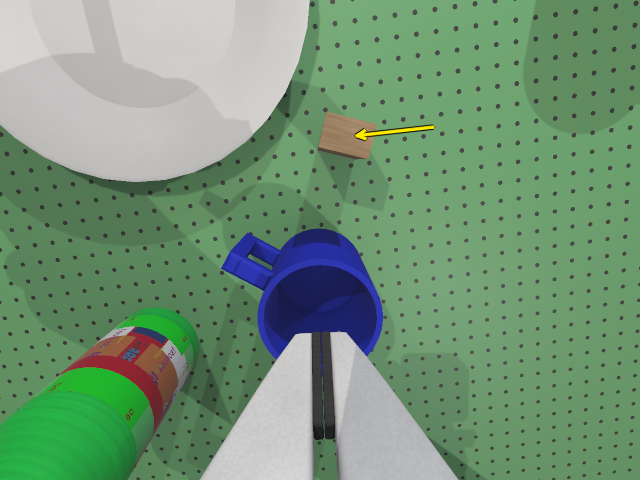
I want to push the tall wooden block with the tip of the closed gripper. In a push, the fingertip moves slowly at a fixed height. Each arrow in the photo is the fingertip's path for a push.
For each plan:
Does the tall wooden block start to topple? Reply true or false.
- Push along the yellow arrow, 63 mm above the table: true
